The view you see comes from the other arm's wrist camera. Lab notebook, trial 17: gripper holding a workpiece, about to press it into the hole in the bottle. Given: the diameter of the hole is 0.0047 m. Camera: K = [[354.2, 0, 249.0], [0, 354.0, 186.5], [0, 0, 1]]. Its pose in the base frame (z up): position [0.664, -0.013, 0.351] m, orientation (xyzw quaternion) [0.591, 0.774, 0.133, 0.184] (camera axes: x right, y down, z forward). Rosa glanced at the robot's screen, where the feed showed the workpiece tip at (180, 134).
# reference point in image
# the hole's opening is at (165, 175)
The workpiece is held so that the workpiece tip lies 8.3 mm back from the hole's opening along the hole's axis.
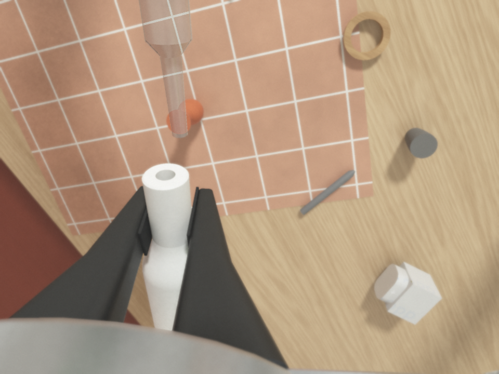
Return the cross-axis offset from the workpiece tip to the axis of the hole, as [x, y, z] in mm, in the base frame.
[1.4, -2.5, 4.9]
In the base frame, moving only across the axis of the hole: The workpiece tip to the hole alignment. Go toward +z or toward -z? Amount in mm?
+z, 4.9 mm
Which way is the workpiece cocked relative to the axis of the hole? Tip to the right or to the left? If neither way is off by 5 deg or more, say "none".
none
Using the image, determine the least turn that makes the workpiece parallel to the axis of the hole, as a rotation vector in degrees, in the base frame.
[-1, 2, -2]
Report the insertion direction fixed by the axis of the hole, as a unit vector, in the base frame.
[0.97, 0.18, -0.18]
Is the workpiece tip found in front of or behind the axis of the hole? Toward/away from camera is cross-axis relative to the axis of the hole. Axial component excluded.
Behind
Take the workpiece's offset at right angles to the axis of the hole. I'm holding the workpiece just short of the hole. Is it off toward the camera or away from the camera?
It's off away from the camera.
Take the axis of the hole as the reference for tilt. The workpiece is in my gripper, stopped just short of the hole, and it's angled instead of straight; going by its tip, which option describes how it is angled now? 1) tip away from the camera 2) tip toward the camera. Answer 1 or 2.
2
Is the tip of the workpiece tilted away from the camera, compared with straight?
No
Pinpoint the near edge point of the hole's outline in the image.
(165, 180)
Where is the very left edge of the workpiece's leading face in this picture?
(172, 135)
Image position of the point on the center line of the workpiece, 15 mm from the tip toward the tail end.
(172, 68)
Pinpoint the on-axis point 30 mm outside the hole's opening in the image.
(147, 40)
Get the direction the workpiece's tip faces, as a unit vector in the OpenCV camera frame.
[0.00, 0.83, 0.56]
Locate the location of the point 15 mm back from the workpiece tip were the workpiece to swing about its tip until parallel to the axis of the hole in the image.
(173, 69)
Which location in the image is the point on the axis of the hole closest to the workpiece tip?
(161, 143)
